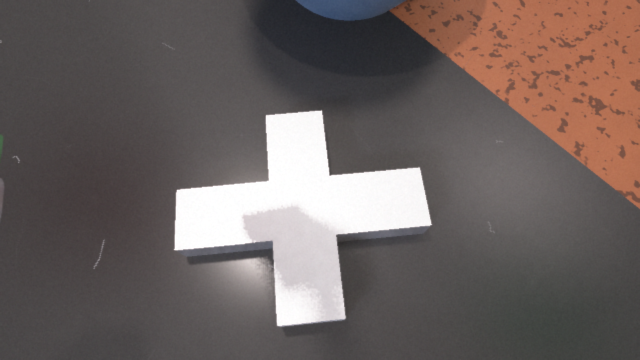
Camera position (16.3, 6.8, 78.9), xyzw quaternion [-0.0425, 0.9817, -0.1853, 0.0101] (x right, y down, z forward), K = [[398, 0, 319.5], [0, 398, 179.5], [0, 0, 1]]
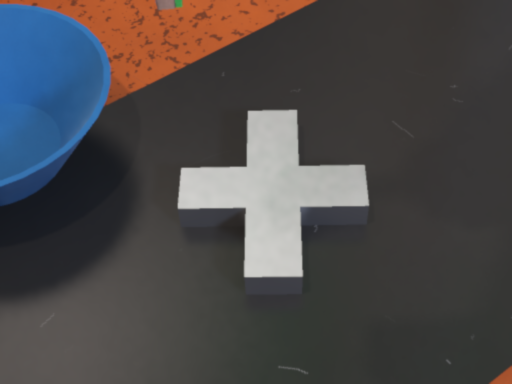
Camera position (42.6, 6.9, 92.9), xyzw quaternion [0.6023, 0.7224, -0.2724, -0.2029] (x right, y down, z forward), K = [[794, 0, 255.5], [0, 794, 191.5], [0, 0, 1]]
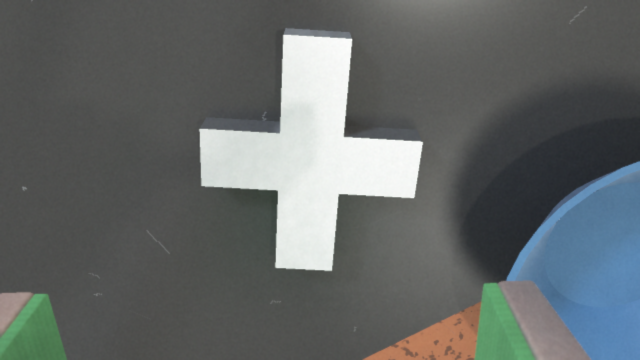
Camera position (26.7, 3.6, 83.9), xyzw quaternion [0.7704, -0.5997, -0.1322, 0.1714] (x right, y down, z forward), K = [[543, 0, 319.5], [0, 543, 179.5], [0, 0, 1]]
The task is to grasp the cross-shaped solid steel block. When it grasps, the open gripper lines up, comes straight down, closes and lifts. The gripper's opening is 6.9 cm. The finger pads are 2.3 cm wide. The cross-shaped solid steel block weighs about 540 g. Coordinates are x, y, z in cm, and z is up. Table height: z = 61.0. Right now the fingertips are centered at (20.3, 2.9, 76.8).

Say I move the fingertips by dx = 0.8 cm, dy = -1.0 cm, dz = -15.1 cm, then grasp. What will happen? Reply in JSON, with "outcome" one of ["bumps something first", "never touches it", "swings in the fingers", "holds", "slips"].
{"outcome": "holds"}

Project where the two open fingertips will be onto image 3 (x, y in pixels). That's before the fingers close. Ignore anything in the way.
(244, 83) and (410, 78)
